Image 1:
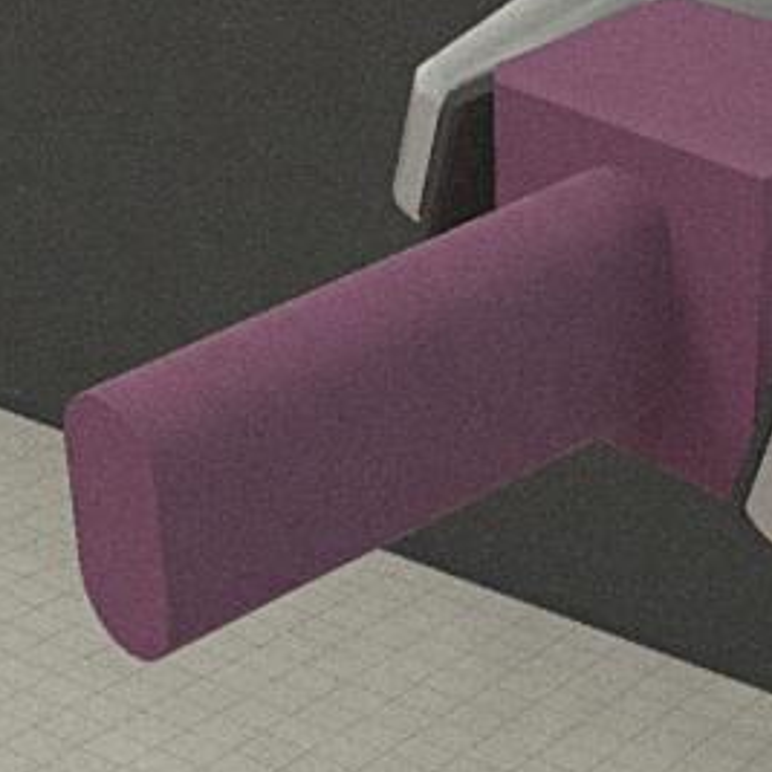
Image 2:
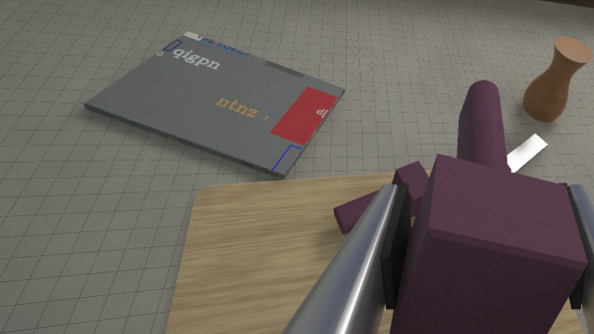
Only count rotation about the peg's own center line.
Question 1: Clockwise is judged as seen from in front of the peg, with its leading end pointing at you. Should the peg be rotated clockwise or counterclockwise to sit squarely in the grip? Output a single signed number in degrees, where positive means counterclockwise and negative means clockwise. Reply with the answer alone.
-18.1
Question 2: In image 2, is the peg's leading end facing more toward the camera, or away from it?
away
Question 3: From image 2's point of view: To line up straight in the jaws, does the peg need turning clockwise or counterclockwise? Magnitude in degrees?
18.1 degrees counterclockwise
